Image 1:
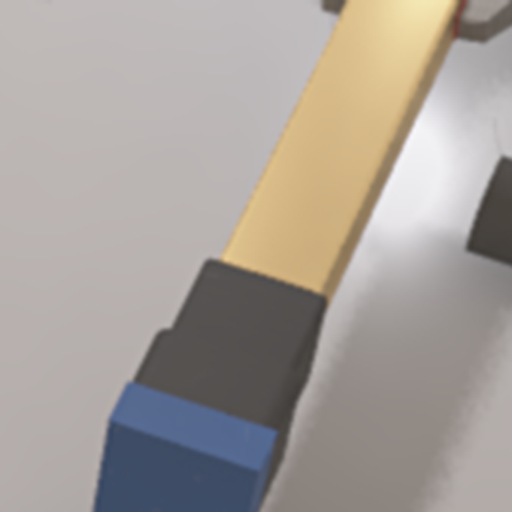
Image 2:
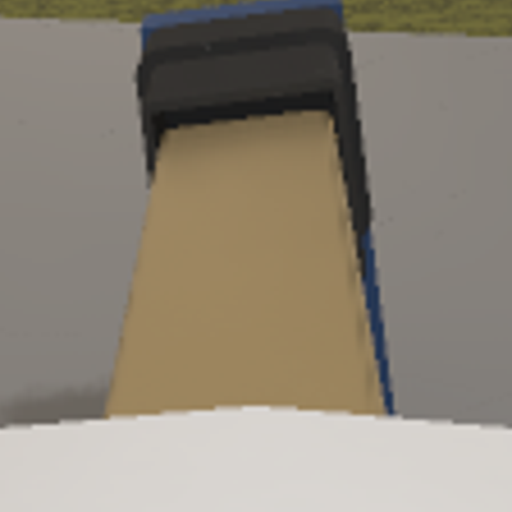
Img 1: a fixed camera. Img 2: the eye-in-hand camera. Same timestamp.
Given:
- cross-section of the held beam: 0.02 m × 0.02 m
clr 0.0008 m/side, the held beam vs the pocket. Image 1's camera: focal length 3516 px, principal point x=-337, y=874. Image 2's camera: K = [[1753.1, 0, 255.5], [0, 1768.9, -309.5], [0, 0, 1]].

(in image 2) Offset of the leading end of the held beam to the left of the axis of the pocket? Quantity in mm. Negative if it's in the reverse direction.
-0.3
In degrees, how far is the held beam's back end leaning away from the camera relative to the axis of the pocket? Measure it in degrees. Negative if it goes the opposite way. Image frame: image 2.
0.0
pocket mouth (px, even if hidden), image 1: x=257, y=320
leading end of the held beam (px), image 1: x=260, y=312
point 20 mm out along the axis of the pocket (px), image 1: x=292, y=248
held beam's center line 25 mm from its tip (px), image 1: x=303, y=223
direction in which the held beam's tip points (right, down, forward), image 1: [-0.41, 0.76, -0.50]
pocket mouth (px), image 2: x=253, y=193
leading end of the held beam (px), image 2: x=256, y=205
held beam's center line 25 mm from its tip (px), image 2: x=256, y=278
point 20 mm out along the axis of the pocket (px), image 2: x=253, y=247
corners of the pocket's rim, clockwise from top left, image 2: x=150, y=113, x=333, y=89, x=356, y=273, x=174, y=297
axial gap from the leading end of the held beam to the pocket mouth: 2.7 mm
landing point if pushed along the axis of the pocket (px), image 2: x=256, y=198
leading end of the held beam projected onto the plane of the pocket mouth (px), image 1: x=255, y=322
